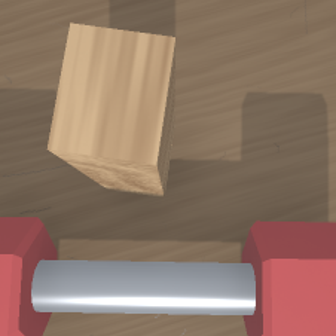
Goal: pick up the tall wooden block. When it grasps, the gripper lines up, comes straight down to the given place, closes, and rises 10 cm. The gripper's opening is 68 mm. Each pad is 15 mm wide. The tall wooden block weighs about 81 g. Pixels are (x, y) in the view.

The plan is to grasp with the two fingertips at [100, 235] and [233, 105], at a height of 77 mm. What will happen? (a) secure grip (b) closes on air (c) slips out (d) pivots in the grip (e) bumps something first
c
